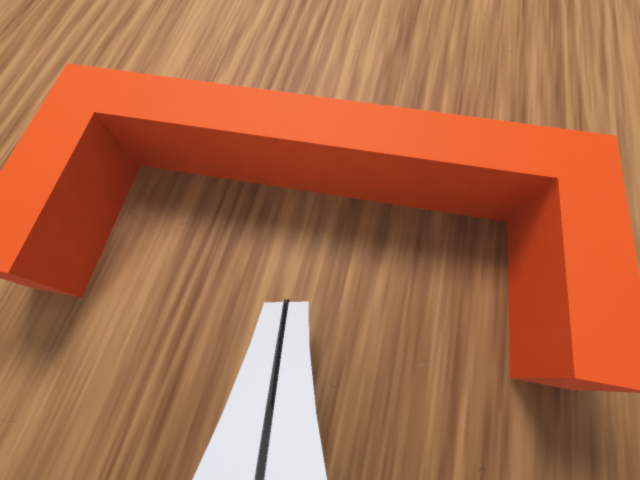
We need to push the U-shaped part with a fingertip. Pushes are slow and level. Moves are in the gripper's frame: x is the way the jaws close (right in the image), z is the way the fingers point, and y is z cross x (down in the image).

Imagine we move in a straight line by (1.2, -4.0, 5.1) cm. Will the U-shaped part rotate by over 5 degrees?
No.

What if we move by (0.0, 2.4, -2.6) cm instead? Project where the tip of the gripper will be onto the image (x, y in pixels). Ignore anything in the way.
(286, 456)

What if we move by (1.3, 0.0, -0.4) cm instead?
(335, 324)
